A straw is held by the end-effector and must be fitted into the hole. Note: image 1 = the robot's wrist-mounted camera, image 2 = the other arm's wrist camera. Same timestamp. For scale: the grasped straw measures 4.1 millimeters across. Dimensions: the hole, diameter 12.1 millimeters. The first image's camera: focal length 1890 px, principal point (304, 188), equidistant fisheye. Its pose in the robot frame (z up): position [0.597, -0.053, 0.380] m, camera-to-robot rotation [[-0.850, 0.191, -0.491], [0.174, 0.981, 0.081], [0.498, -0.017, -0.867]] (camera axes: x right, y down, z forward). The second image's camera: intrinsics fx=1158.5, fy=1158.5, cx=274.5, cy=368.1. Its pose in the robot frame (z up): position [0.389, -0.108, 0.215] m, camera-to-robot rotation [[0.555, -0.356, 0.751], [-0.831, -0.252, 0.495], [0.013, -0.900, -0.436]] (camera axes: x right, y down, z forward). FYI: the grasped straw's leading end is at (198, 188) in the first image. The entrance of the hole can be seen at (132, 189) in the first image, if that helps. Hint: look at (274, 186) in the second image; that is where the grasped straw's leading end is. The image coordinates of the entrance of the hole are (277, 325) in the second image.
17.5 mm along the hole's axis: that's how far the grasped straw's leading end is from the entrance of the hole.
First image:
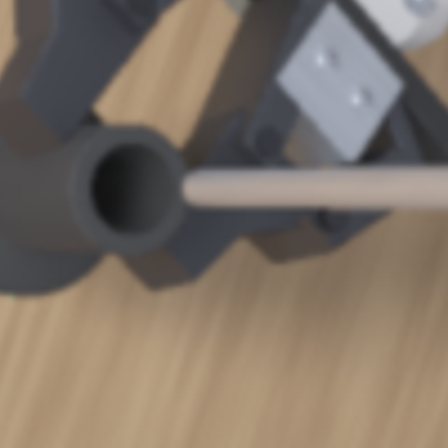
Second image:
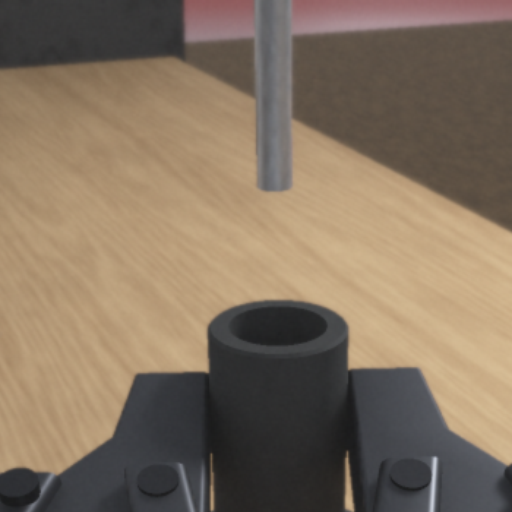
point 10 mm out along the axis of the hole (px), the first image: (166, 189)
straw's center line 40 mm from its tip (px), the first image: (379, 188)
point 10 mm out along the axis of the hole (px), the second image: (277, 247)
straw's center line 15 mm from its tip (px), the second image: (273, 53)
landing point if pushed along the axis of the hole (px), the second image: (276, 326)
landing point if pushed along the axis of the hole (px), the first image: (135, 188)
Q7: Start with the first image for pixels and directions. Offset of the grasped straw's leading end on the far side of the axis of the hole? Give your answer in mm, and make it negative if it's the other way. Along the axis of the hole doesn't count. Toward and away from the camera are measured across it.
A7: 0.5
